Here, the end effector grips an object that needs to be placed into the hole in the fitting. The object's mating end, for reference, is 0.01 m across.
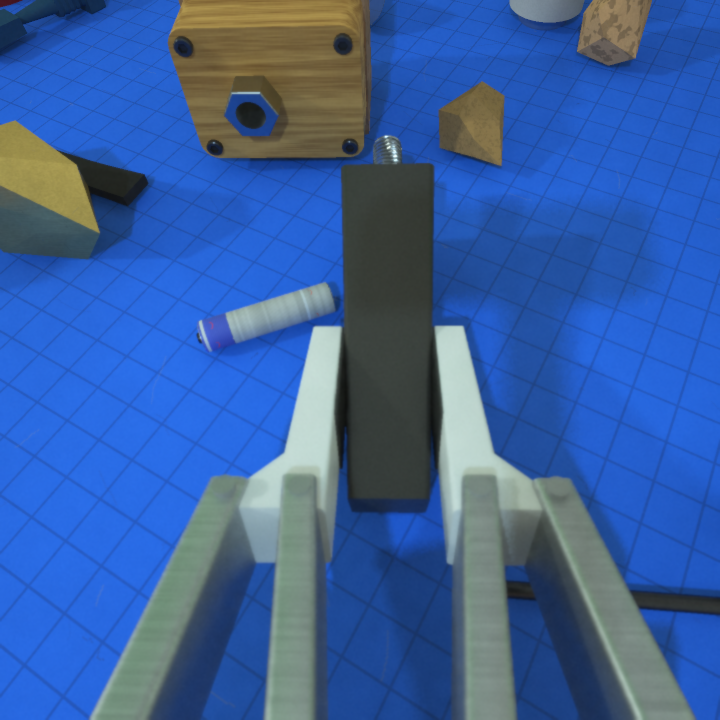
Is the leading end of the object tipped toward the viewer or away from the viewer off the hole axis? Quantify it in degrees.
toward, 7 degrees
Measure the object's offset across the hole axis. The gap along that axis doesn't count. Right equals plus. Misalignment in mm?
47.8 mm
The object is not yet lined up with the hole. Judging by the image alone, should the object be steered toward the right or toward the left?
Toward the left
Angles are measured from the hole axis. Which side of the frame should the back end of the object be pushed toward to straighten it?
Left
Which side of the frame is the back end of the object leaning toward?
Right
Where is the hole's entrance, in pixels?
x=250, y=115
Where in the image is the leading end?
x=387, y=145
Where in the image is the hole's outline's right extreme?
x=265, y=118
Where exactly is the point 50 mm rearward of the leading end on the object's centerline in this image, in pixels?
x=387, y=268
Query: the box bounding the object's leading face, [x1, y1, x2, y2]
[373, 134, 401, 156]
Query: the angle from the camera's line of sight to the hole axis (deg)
37 degrees
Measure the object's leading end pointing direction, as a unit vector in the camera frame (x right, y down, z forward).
[0.01, -0.91, 0.41]
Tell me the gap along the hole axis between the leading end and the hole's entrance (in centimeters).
1.17 cm
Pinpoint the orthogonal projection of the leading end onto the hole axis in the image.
x=245, y=137
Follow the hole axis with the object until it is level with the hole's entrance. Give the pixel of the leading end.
x=388, y=124
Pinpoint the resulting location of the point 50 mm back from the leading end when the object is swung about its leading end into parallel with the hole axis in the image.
x=385, y=255
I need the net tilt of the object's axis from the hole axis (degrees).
7 degrees
